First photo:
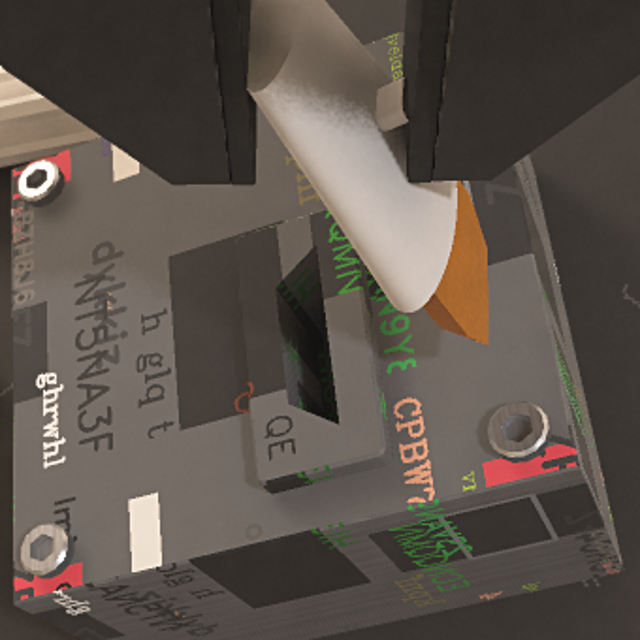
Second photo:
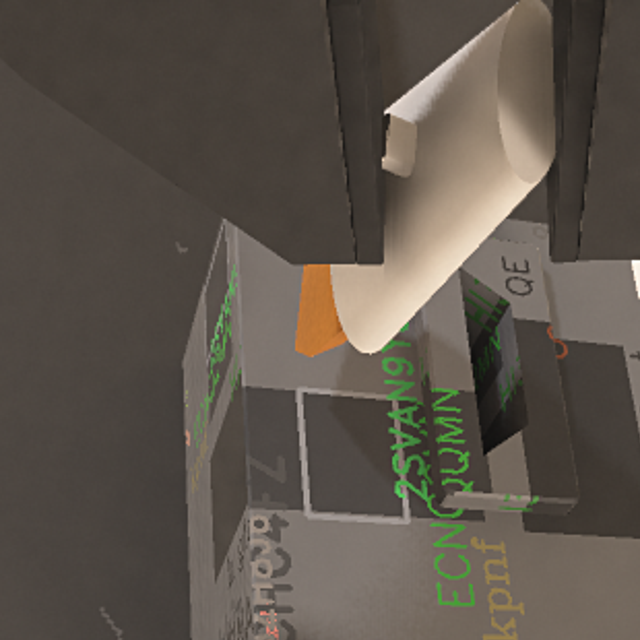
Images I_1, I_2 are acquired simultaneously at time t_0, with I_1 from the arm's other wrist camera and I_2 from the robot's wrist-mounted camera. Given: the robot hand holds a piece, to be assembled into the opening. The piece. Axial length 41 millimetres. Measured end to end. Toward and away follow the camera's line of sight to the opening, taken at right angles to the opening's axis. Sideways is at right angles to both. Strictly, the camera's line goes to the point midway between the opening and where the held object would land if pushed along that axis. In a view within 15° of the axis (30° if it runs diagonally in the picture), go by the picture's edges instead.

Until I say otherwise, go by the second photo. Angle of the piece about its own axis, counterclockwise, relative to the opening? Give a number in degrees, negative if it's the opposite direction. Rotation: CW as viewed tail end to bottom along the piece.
-6
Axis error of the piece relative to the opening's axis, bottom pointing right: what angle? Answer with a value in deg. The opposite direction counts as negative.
-15
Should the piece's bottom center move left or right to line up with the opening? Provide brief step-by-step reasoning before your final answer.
Bottom at x=311, y=294, opening at x=495, y=360
Gap along the axis ≈ 3.3 mm
Pushed straight in, it lands at x=304, y=312
Its miss has a component of 192.2 px left
Scale that way ≈ 9.18 px/mm
Offset = 192.2 / 9.18 = 20.9 mm
=> Right
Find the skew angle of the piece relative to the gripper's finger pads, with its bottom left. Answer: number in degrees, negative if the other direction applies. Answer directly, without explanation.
31
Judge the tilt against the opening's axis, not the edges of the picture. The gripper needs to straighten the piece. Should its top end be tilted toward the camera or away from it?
away
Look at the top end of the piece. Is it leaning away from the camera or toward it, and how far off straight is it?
Toward the camera, 6 degrees
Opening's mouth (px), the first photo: x=304, y=338
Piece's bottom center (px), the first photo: x=478, y=299
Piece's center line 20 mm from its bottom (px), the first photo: x=389, y=182
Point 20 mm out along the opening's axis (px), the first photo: x=238, y=249
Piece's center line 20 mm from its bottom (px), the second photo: x=402, y=208
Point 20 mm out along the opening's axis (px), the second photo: x=565, y=245
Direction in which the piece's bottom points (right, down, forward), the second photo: [-0.50, 0.21, 0.84]
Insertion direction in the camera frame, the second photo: [-0.31, 0.42, 0.85]
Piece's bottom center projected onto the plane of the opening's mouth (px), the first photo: x=485, y=313
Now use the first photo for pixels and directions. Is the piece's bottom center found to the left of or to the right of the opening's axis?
Right
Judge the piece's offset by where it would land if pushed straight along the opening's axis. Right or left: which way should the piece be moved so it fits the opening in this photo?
left
